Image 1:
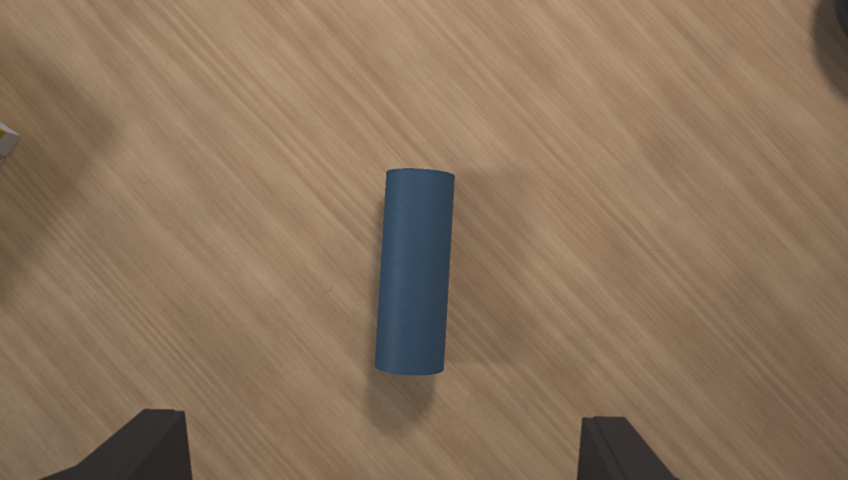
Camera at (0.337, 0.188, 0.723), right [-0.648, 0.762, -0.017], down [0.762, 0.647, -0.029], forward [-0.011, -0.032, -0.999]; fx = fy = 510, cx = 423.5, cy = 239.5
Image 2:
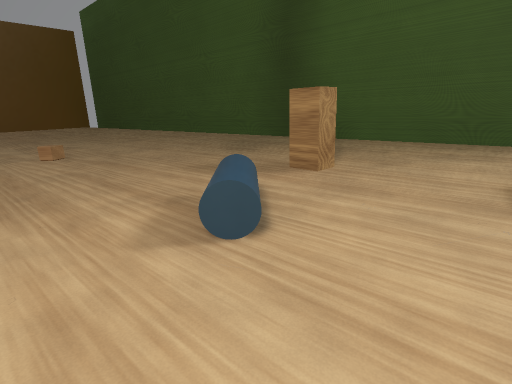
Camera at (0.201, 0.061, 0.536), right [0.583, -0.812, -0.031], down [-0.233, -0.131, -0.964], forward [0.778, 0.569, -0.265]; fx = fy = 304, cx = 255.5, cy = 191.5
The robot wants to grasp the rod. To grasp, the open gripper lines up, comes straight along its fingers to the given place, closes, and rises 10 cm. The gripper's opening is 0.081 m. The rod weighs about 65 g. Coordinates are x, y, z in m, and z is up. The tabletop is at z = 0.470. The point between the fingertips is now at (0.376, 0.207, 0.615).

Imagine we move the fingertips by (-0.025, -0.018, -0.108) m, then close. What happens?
The fingers miss it, and close on air.
